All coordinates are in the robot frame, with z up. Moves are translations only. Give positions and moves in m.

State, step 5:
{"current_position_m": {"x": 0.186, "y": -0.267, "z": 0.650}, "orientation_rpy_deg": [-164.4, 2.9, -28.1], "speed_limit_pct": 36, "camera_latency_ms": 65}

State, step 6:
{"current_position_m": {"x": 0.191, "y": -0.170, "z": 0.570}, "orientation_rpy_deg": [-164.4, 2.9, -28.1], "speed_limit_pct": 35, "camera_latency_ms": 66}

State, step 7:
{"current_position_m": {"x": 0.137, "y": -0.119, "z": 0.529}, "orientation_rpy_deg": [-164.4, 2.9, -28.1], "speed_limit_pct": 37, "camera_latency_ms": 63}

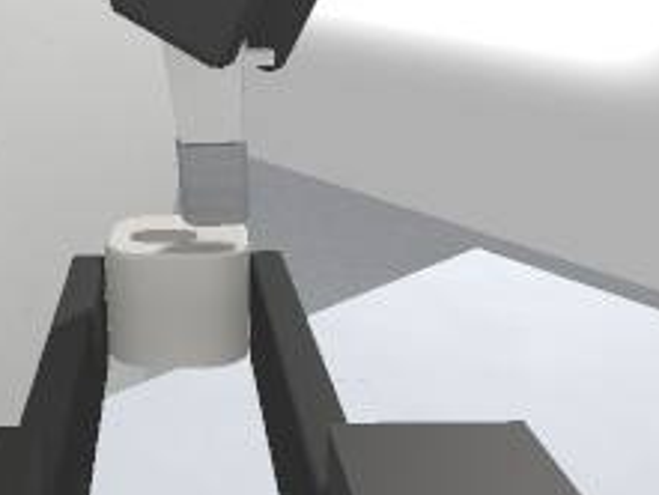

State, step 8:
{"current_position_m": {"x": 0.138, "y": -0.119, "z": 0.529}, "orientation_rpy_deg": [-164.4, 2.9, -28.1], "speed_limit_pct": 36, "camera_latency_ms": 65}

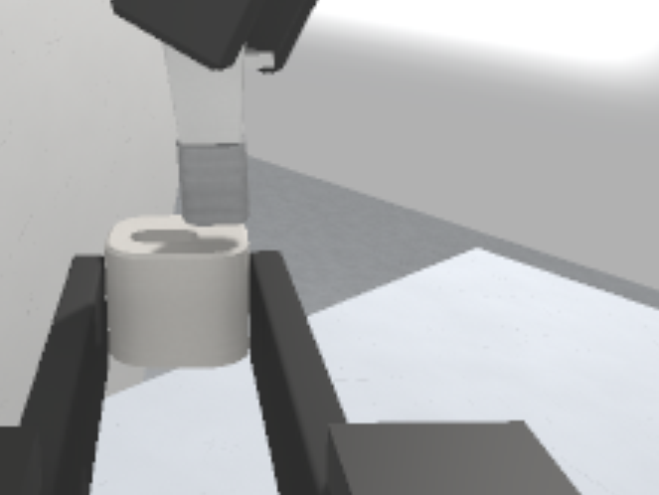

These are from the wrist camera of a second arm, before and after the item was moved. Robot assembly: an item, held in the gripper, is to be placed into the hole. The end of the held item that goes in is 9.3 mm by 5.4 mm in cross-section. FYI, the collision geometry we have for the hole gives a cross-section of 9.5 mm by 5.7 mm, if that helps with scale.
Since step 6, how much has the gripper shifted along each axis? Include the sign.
{"x": -0.053, "y": 0.051, "z": -0.041}
